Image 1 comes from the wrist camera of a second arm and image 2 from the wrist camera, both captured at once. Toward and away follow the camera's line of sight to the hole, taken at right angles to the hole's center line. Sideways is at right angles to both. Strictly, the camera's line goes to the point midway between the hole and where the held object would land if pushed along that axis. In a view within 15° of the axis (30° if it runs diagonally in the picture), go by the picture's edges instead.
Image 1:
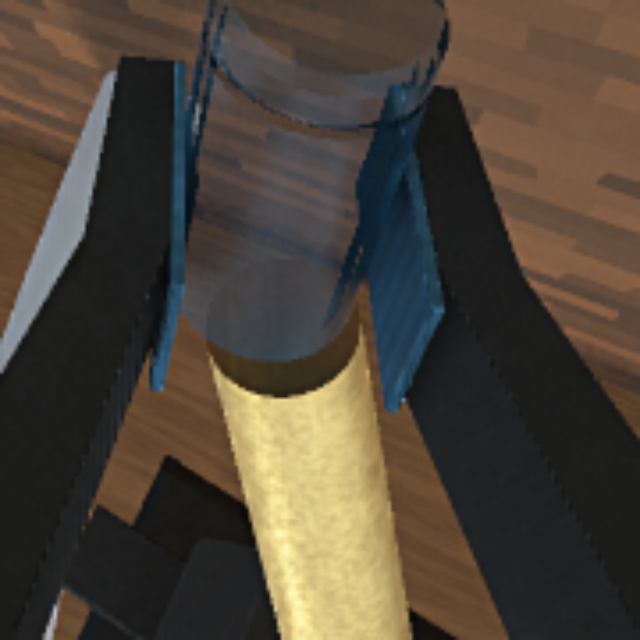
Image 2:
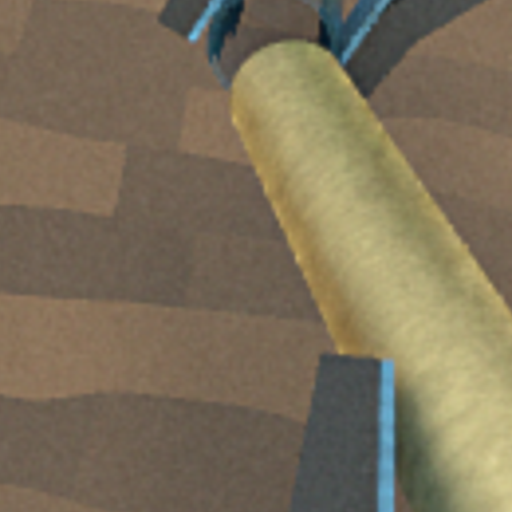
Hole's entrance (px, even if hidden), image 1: [259, 264]
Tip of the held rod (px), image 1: [281, 323]
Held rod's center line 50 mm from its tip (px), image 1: [332, 568]
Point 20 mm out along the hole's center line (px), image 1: [234, 359]
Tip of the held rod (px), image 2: [288, 96]
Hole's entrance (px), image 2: [272, 47]
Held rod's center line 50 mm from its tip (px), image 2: [390, 275]
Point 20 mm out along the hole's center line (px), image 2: [260, 96]
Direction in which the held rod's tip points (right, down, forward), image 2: [-0.29, -0.41, 0.87]
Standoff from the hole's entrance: 13 mm
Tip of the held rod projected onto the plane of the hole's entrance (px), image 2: [294, 65]
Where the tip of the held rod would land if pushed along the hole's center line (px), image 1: [300, 262]
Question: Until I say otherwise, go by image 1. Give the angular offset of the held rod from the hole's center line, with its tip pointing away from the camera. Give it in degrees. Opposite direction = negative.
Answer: 2
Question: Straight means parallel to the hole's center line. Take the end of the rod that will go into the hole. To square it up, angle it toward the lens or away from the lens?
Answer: Toward the lens
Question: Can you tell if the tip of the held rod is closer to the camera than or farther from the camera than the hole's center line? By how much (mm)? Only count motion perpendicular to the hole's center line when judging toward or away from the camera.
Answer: Farther, 2 mm
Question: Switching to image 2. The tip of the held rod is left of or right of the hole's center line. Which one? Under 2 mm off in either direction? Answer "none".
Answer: Right
